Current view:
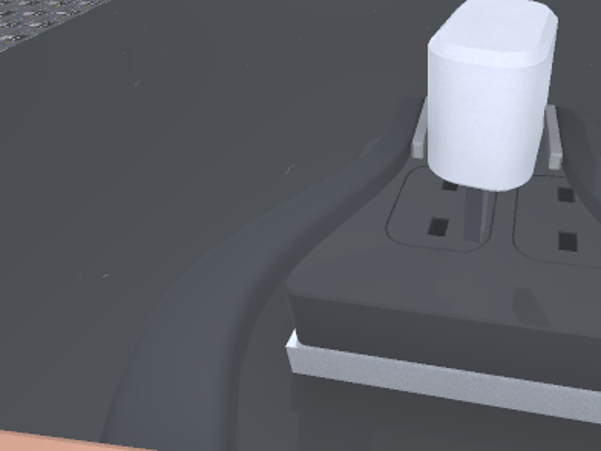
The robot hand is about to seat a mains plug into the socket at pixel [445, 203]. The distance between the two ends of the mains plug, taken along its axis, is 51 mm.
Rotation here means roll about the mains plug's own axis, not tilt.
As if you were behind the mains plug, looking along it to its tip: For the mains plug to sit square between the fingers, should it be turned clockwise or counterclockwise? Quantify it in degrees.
counterclockwise, 10 degrees
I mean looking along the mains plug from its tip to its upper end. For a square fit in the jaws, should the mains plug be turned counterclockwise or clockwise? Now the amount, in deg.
clockwise, 10 degrees
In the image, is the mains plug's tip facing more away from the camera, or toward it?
away
